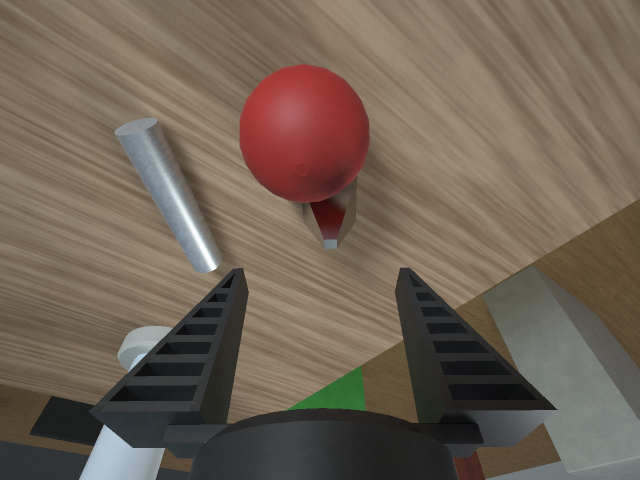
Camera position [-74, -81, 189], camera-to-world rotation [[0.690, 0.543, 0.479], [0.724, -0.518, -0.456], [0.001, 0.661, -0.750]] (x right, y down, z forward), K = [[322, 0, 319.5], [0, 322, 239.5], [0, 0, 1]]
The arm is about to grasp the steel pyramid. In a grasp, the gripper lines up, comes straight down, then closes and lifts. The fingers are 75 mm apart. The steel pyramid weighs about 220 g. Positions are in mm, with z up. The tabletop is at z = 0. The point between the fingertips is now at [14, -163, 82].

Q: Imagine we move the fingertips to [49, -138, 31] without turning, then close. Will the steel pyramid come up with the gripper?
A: No
